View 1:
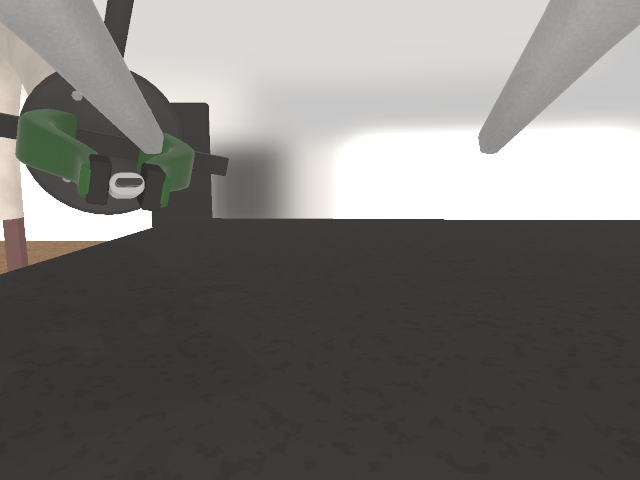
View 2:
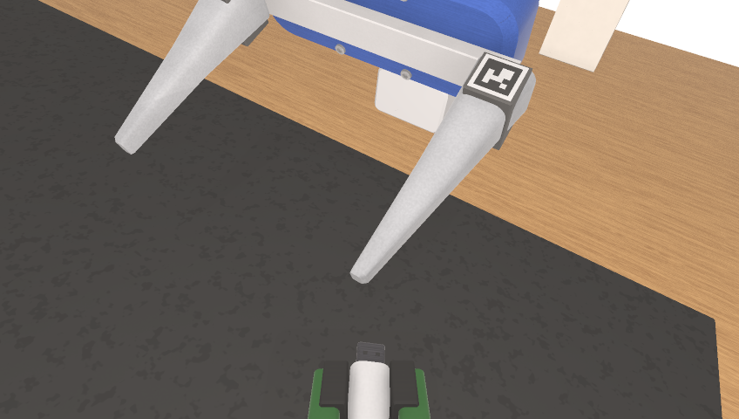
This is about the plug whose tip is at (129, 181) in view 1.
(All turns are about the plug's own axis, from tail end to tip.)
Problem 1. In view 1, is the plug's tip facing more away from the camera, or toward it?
Toward
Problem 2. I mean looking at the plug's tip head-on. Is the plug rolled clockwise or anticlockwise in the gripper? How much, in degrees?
9° anticlockwise
